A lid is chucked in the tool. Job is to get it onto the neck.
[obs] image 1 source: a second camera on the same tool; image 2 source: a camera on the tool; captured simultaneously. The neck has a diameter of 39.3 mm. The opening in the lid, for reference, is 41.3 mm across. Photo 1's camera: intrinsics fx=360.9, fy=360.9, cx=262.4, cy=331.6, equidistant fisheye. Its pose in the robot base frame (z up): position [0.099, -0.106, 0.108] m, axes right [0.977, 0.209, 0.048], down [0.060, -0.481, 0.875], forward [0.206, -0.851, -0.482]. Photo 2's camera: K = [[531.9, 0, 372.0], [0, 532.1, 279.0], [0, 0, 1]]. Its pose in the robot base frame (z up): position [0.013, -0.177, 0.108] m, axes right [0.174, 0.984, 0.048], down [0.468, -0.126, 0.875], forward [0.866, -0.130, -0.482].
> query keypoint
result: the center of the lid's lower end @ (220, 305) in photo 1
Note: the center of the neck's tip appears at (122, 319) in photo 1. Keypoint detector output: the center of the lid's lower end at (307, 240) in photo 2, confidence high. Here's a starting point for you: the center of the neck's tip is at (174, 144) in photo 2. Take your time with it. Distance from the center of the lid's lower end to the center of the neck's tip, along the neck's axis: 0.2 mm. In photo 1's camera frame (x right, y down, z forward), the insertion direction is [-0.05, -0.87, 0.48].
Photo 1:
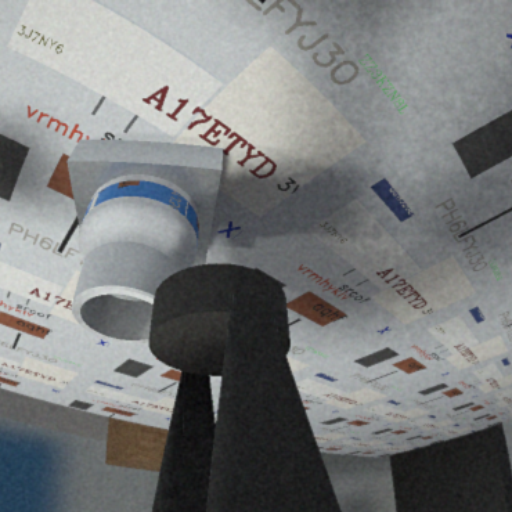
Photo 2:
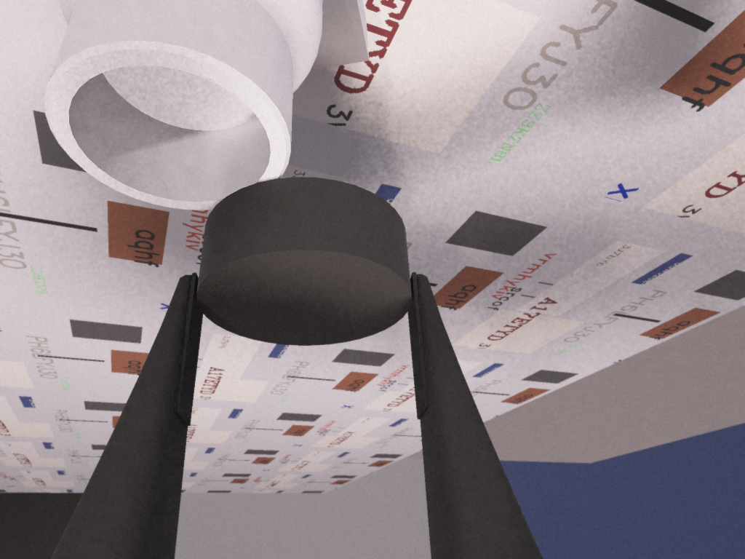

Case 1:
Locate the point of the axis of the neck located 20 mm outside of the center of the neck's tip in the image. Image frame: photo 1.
(115, 370)
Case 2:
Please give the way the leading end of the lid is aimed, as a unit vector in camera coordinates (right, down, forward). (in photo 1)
[-0.05, -0.87, 0.48]
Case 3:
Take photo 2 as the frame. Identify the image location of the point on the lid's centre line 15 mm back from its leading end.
(306, 300)
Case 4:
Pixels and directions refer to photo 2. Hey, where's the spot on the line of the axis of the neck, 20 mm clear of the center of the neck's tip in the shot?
(157, 242)
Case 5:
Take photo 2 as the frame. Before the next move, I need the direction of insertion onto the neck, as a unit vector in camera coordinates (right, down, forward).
[-0.05, -0.87, 0.48]
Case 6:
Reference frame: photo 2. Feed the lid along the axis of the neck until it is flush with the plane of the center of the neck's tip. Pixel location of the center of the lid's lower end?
(307, 239)
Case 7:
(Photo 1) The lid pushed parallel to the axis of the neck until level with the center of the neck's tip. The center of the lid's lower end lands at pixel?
(220, 304)
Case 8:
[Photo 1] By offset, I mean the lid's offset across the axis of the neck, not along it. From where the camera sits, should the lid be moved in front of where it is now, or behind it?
behind
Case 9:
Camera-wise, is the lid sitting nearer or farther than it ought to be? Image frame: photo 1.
nearer
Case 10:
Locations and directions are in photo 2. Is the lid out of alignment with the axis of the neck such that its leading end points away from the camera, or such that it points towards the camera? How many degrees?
0°
